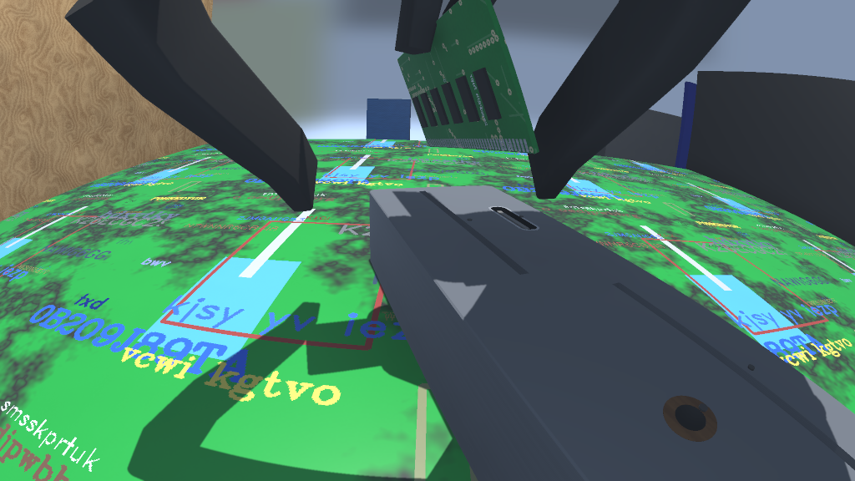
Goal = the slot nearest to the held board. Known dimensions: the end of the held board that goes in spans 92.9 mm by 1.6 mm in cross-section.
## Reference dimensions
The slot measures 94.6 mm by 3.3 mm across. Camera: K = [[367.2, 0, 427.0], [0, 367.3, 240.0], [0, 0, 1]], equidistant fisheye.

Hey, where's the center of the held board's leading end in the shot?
(466, 148)
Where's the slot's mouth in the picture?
(459, 220)
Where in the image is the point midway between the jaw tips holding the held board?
(430, 55)
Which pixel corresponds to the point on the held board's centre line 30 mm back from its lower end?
(440, 70)
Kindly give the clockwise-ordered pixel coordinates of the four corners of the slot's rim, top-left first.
(419, 191), (425, 191), (527, 272), (518, 273)
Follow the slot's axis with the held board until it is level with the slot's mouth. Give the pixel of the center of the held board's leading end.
(461, 222)
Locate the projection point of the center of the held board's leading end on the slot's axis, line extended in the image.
(464, 147)
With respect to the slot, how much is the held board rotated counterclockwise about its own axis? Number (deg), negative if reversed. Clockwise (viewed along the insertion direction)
-1
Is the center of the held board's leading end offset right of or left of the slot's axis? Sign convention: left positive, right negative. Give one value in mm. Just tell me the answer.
-0.8
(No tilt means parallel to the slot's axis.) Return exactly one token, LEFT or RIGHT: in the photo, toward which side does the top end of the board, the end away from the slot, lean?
LEFT
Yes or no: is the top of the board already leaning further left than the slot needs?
yes
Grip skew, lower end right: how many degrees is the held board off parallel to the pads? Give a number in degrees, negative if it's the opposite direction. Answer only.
30
